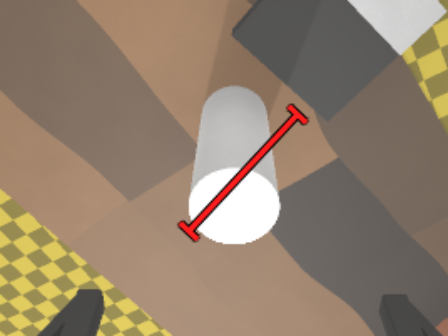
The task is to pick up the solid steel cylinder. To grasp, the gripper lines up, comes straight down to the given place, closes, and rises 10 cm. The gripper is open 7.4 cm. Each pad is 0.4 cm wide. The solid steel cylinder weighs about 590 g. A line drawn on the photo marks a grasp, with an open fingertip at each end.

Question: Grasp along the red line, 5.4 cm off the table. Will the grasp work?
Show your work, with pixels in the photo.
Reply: Open fingertips: (188, 231) and (297, 114)
Way in: clear.
The fingers overlap it by 3.1 cm from their tips.
Width at the pads: 3.3 cm
Once gripped, the pads press on it about 10° from head-on.
Weight: about 590 g
Center of mass: (234, 155), 0.5 cm horizontally from the middle of where it's gripped
The pads can hold that.
Answer: Yes.
